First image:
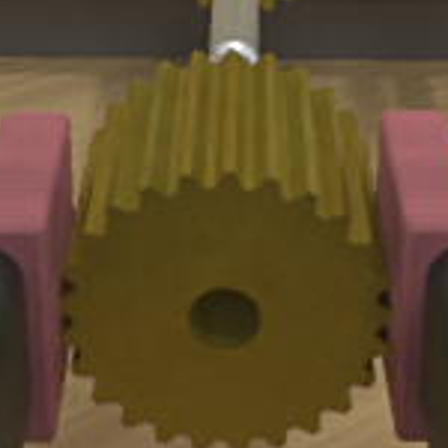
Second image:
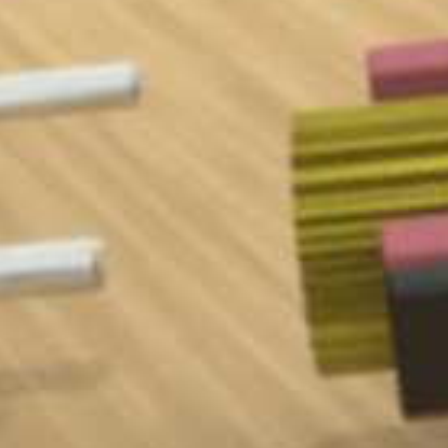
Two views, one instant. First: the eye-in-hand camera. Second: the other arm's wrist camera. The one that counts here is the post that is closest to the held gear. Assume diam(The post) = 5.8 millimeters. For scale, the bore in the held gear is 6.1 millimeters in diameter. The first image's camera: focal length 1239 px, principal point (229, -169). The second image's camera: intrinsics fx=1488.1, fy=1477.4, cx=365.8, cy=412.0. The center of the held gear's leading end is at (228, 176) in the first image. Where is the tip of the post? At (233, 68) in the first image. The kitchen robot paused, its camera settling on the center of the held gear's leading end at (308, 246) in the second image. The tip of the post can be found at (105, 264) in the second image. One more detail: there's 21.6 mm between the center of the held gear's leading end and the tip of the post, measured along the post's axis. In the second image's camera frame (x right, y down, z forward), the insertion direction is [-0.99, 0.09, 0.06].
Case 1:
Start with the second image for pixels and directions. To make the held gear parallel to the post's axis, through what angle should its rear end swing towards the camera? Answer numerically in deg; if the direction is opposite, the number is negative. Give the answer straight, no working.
0
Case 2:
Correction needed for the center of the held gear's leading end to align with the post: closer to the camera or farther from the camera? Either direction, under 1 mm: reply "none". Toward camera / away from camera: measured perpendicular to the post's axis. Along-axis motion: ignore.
none
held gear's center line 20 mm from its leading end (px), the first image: (224, 314)
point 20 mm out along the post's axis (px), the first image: (229, 166)
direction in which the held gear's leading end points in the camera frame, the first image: [0.02, -0.30, 0.95]
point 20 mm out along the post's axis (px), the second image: (293, 246)
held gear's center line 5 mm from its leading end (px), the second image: (356, 241)
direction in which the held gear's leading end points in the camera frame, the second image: [-0.99, 0.09, 0.06]
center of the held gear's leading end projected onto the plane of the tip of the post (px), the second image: (105, 265)
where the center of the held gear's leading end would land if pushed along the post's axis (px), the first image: (232, 68)
